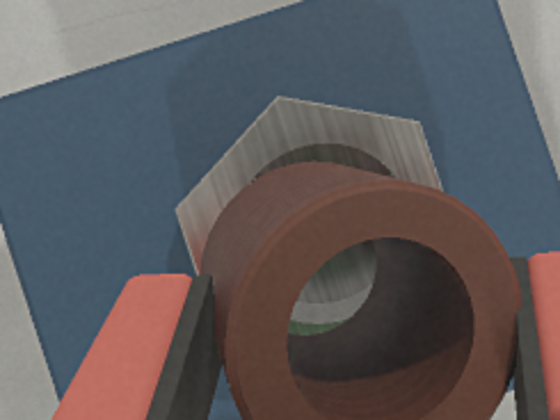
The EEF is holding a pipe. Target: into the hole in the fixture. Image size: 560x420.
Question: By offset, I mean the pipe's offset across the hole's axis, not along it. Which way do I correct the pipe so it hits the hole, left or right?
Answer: right
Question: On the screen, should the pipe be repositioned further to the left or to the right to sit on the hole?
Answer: It should be repositioned further to the right.
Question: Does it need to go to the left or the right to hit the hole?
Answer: right
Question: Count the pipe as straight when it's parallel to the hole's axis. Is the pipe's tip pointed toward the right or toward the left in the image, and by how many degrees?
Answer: Toward the left, 9°
